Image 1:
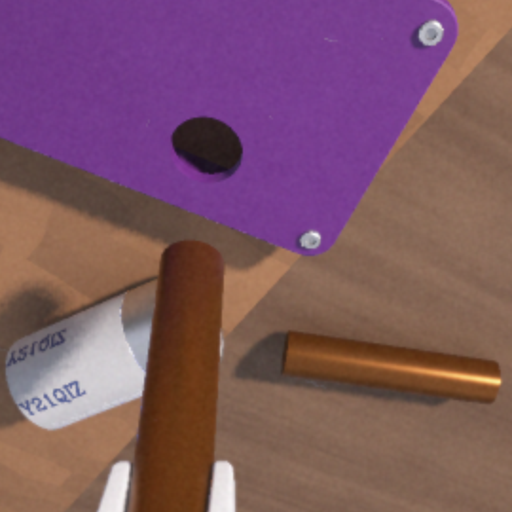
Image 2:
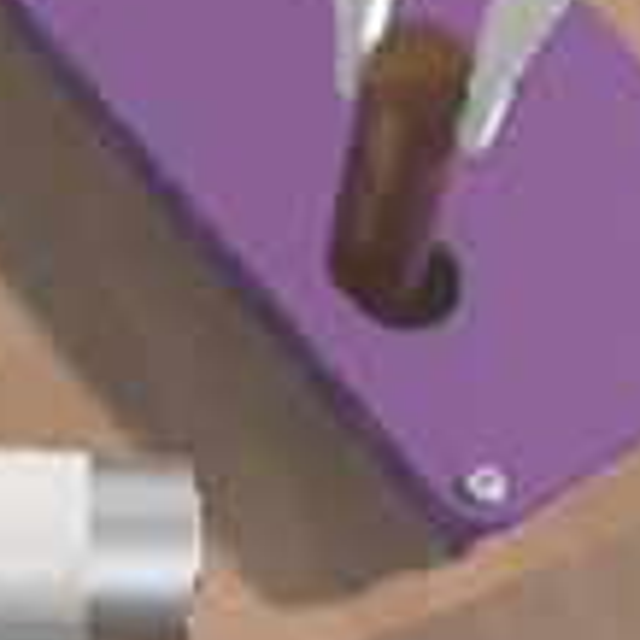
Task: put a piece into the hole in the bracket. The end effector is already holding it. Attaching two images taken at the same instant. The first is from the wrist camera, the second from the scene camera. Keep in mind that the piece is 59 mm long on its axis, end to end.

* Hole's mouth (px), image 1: (206, 150)
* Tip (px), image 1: (192, 264)
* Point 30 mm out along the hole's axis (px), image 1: (189, 234)
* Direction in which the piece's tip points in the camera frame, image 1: [-0.04, -0.76, 0.65]
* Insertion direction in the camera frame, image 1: [0.00, -0.69, 0.73]
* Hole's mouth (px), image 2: (404, 279)
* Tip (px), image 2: (374, 258)
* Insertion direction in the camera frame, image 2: [-0.01, 0.48, 0.87]
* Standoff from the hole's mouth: 23.4 mm
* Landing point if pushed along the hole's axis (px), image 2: (355, 344)
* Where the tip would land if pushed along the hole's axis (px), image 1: (204, 198)
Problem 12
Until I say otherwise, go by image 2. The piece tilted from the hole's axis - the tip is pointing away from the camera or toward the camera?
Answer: Away
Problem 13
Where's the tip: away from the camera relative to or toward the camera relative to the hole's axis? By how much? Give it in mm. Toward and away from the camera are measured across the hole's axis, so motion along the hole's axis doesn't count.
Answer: Toward, 10.8 mm
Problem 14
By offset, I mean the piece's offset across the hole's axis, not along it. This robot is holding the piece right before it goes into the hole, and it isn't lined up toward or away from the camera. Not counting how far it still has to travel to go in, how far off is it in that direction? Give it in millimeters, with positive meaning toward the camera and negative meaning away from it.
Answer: +10.8 mm
